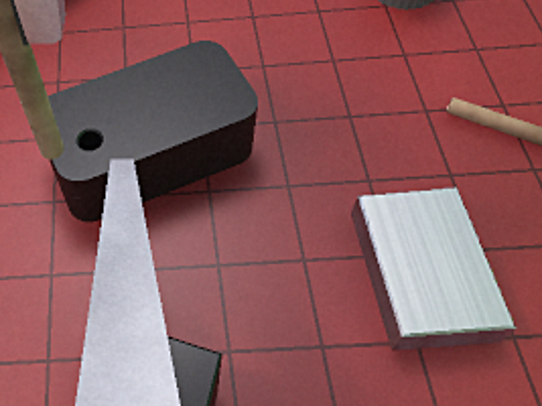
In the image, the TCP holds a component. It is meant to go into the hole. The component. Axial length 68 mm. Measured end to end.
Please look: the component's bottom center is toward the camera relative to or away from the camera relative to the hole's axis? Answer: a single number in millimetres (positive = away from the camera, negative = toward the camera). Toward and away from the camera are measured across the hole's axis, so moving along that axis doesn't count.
-26
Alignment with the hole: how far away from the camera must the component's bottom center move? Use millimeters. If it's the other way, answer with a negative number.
26
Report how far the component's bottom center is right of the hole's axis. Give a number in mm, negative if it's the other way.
-9
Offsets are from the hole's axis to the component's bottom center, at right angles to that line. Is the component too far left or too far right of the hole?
left
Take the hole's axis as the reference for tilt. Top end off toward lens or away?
toward
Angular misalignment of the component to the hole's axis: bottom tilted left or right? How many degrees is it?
Right, 1°
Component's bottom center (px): [52, 149]
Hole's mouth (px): [89, 139]
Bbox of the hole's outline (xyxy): [78, 130, 101, 149]
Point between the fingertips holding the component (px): [10, 35]
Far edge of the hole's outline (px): [87, 130]
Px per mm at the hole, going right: 3.5
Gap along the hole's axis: 37 mm
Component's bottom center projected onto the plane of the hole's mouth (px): [76, 226]
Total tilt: 4°
